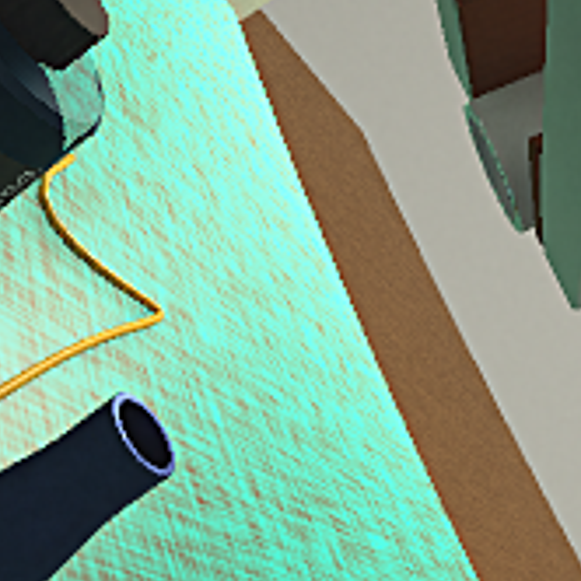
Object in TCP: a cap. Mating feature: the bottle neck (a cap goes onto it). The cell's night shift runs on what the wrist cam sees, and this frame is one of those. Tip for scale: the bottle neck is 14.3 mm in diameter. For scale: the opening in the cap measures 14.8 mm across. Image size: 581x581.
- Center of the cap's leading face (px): (491, 169)
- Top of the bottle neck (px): (145, 433)
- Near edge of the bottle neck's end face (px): (128, 447)
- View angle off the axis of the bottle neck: 65 degrees
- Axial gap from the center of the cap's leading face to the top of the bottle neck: 63 mm
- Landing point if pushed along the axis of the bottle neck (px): (117, 425)
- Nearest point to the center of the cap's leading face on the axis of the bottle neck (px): (506, 189)

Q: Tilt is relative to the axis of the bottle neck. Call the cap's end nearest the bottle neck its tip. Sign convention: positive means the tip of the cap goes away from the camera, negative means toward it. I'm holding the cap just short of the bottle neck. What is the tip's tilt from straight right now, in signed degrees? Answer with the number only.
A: -9

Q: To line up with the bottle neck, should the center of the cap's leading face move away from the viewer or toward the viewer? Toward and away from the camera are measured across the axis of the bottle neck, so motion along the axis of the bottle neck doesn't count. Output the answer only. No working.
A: Away

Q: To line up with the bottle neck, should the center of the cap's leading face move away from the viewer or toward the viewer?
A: Away

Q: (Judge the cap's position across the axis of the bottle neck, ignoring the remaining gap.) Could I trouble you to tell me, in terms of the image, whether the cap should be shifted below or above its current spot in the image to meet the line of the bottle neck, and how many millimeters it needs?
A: Below, 3 mm

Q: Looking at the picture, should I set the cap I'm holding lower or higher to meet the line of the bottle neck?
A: lower
